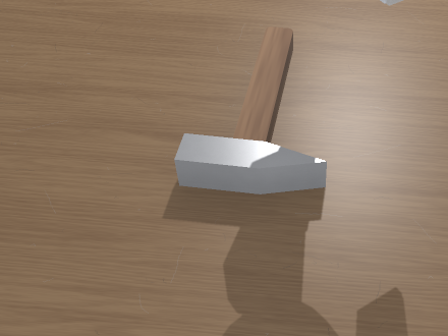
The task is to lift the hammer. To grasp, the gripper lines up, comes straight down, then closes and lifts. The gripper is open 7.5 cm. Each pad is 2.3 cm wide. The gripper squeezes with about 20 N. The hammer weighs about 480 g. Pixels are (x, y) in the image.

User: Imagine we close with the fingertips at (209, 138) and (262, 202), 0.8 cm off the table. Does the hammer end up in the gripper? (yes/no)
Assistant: yes
